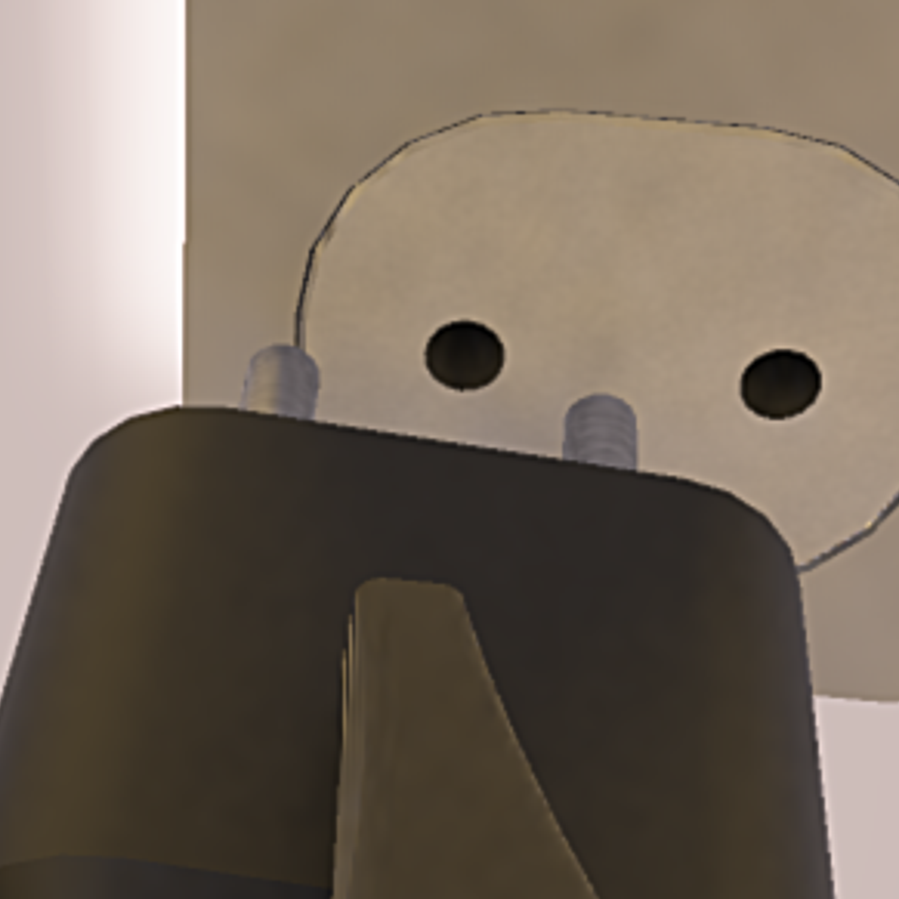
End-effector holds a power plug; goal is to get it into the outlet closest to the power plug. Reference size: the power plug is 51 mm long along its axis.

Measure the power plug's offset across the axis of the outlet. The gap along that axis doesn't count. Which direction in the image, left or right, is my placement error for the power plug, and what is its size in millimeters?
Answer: Left, 10.6 mm

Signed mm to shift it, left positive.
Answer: -10.6 mm

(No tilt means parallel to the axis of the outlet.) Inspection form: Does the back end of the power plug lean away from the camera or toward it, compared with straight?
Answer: The back end leans 3.6° away from the camera.

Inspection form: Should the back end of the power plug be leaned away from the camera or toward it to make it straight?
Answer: The back end should be leaned 3.6° toward the camera.

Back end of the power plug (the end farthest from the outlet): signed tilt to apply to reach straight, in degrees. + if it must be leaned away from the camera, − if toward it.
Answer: -3.6°

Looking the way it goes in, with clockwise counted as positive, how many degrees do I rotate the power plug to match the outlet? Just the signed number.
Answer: -4.3

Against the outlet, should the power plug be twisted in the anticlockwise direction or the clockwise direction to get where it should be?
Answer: anticlockwise

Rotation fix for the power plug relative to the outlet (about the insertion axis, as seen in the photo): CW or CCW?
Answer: CCW
